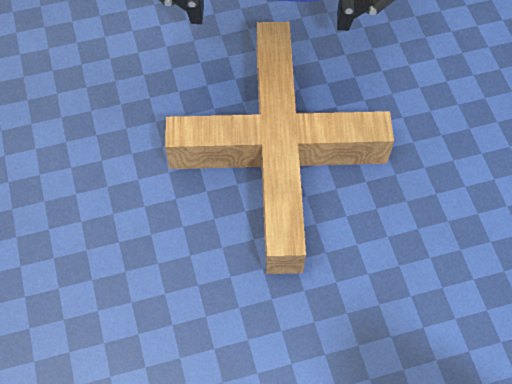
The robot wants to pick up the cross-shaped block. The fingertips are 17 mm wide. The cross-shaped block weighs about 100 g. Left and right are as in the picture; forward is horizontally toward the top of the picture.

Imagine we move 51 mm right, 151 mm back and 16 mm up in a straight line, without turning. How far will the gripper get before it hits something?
All the way
